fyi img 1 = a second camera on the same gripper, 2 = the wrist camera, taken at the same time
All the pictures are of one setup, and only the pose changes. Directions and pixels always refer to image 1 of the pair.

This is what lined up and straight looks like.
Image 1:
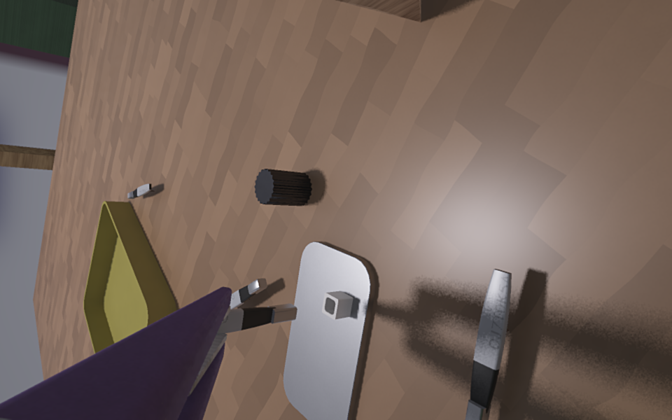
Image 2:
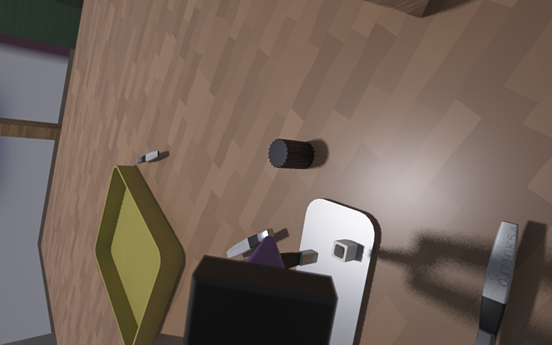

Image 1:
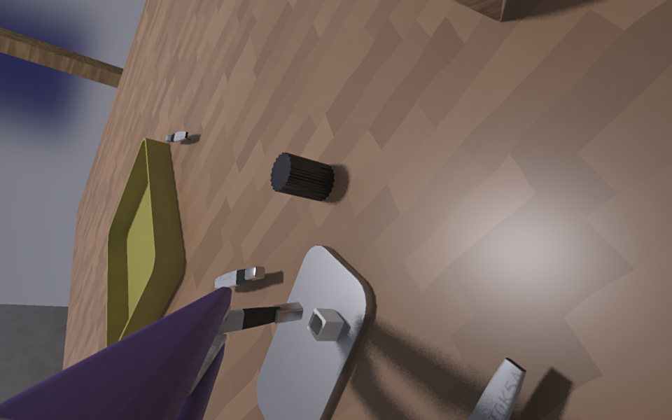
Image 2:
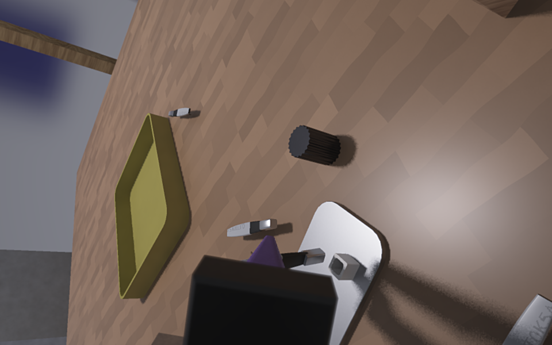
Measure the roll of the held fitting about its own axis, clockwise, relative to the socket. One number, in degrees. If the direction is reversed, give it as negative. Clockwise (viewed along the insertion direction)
0.4

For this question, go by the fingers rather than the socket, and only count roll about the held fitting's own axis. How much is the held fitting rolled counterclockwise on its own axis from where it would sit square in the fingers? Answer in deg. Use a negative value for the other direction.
-11.7

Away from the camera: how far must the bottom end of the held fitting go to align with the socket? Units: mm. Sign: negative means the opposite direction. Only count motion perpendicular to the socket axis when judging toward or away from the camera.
-7.3

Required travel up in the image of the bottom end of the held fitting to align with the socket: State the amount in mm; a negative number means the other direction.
-4.9
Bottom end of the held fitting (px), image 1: (299, 310)
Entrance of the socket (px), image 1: (316, 324)
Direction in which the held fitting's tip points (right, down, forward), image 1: [0.86, -0.02, 0.52]
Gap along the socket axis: 3.0 mm

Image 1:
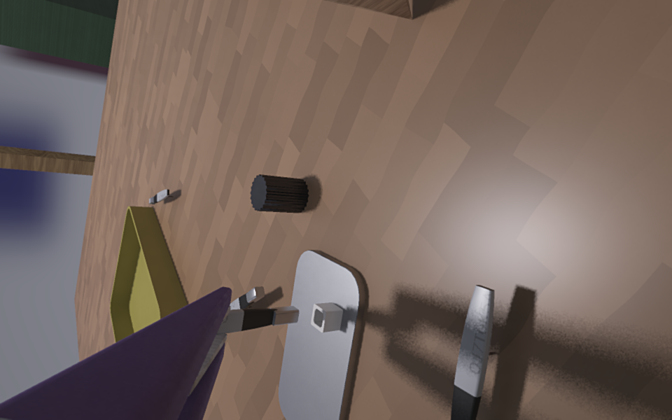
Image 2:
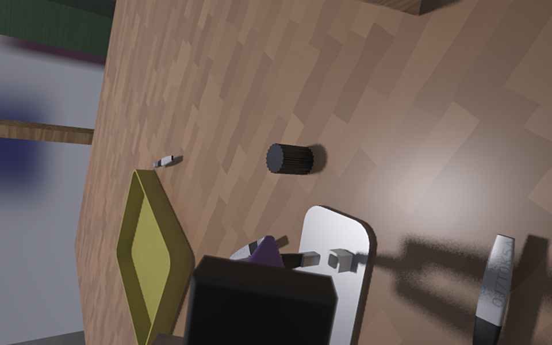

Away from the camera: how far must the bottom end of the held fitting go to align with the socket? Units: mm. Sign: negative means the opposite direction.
0.0

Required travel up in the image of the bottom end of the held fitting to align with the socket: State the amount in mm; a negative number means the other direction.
-2.5
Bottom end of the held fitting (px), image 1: (295, 314)
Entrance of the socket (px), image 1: (318, 318)
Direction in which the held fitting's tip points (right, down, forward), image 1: [0.79, 0.05, 0.62]
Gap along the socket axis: 10.7 mm

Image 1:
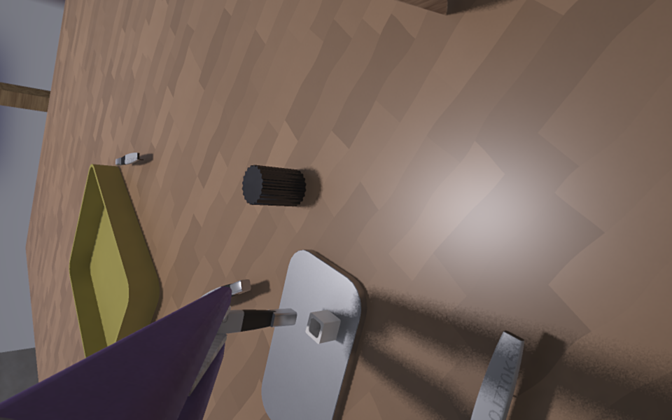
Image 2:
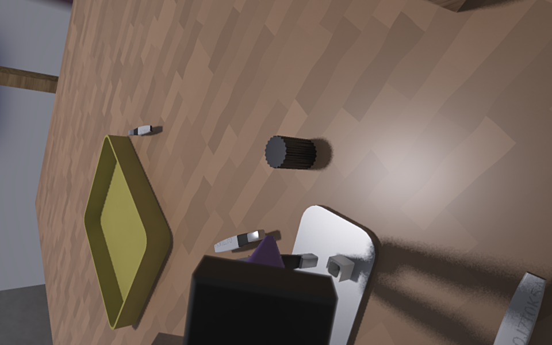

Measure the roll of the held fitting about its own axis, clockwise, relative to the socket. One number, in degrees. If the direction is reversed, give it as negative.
-6.7

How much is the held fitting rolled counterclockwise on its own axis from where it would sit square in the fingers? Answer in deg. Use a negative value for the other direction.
0.0

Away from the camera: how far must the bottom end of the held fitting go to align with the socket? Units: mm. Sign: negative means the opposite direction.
-8.2

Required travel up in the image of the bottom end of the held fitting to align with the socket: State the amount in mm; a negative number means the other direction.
-5.7
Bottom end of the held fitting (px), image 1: (292, 316)
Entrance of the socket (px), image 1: (314, 327)
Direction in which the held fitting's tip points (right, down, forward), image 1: [0.75, 0.09, 0.66]
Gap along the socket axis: 3.6 mm
